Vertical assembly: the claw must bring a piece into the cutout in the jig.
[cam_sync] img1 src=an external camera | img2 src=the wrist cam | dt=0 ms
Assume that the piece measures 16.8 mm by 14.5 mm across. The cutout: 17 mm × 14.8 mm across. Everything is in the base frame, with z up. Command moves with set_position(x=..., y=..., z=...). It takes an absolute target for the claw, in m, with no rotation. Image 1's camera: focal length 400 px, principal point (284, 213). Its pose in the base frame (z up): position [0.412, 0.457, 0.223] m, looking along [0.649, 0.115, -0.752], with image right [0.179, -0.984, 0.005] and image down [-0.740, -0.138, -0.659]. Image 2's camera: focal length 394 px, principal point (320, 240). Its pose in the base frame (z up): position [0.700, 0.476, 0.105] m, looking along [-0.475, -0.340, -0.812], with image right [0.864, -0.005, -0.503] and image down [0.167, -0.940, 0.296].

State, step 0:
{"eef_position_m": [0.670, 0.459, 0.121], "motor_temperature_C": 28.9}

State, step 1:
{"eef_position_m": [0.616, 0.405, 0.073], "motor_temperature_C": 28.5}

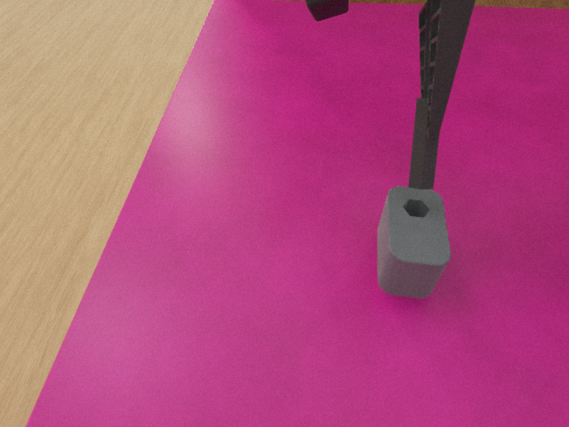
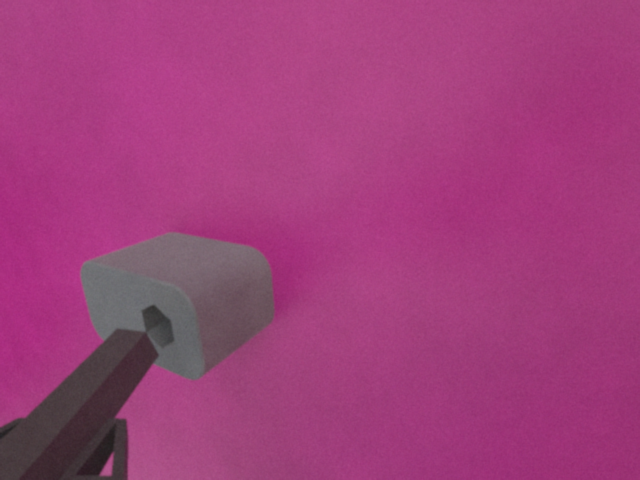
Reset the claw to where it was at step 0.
set_position(x=0.670, y=0.459, z=0.121)

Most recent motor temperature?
28.5 C
